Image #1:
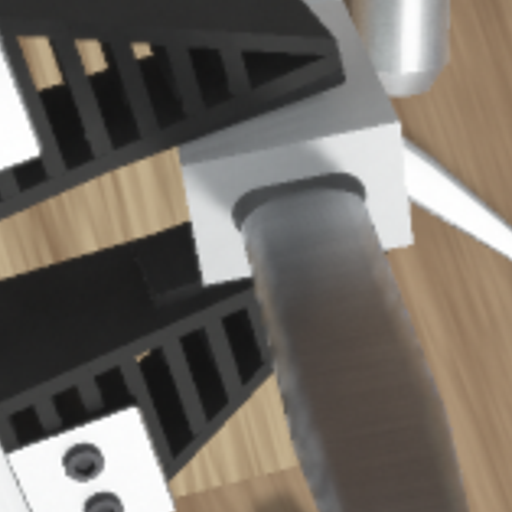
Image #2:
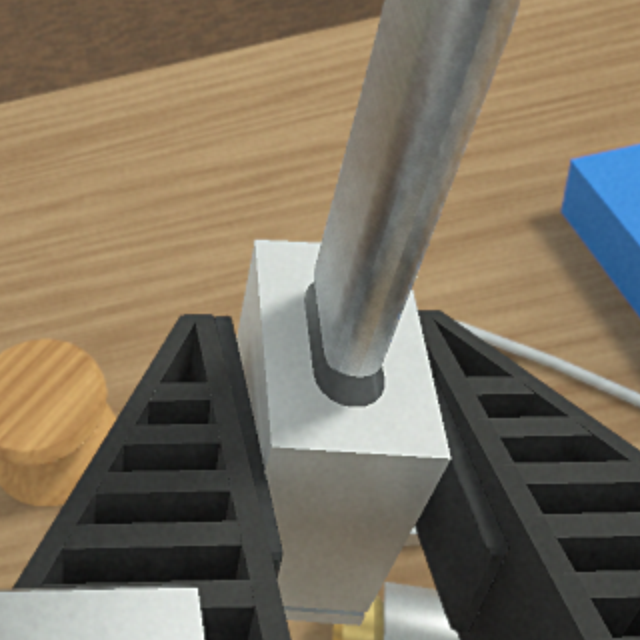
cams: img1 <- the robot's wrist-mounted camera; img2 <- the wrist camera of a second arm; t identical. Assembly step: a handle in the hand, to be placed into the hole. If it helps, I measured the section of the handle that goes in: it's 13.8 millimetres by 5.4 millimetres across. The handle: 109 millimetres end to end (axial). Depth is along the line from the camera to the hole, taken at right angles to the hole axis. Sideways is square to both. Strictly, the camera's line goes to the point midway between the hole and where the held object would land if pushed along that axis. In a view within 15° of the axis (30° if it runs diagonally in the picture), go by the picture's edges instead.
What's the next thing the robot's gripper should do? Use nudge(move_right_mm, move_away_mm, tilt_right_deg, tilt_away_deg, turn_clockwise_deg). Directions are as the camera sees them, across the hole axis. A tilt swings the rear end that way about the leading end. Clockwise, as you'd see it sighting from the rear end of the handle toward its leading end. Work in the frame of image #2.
nudge(0.3, 0.1, 0, 0, 0)
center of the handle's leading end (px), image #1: (298, 204)
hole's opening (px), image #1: (299, 206)
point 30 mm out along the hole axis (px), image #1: (347, 360)
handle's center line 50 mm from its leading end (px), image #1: (389, 494)
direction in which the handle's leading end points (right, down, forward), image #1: [-0.03, -0.55, 0.83]
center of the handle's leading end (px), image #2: (339, 337)
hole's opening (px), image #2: (343, 338)
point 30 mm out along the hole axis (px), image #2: (416, 110)
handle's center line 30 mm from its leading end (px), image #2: (412, 109)
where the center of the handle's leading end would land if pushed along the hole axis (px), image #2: (339, 338)
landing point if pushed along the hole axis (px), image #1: (298, 203)
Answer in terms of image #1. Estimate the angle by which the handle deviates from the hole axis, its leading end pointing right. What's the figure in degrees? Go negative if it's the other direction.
0
